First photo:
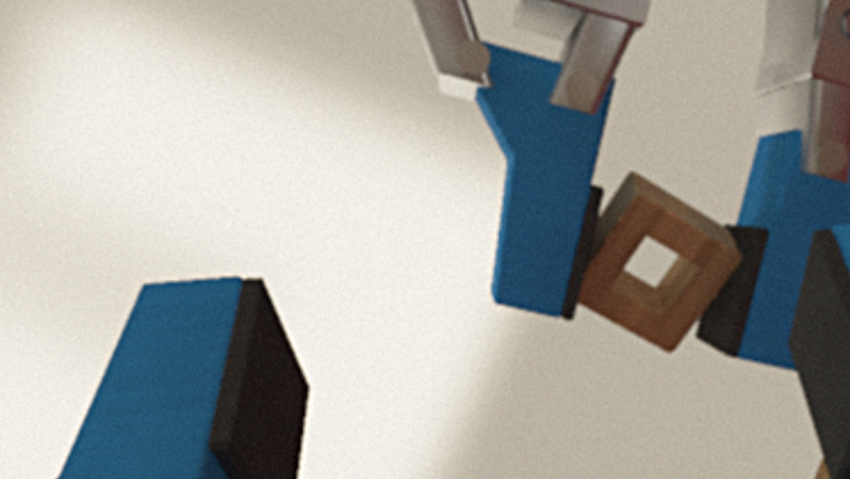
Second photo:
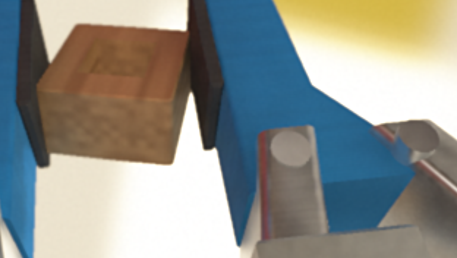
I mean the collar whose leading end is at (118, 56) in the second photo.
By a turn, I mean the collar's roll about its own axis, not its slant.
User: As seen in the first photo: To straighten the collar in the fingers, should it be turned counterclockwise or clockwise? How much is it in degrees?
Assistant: counterclockwise, 17°
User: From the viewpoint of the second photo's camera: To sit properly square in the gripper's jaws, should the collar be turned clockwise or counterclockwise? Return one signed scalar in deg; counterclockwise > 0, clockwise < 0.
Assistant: 17
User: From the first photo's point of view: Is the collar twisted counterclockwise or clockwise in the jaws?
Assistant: clockwise
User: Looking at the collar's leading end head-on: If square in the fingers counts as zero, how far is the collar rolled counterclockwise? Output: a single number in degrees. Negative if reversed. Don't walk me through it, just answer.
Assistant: -17
